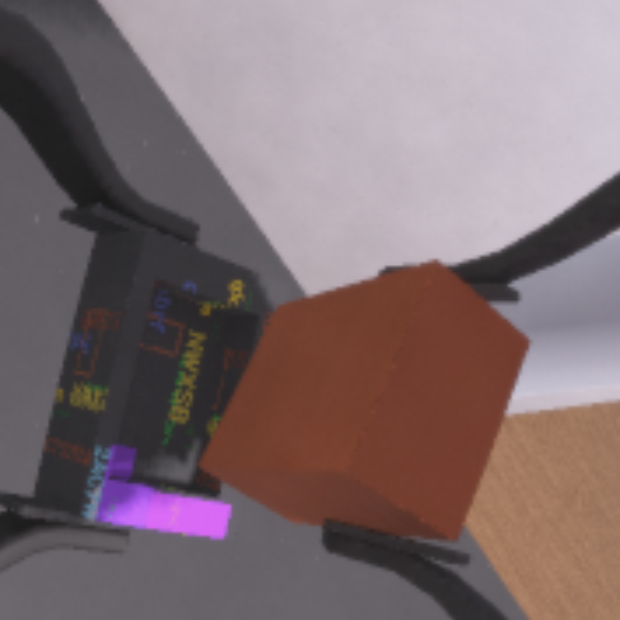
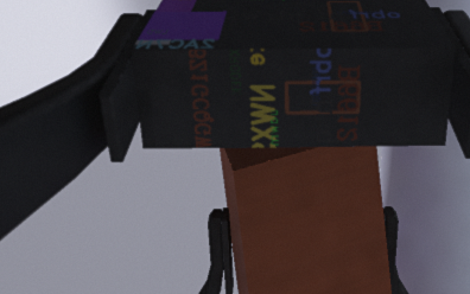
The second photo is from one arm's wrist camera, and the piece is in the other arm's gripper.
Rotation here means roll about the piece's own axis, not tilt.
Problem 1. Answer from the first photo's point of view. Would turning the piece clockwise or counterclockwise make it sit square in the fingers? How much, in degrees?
18° counterclockwise
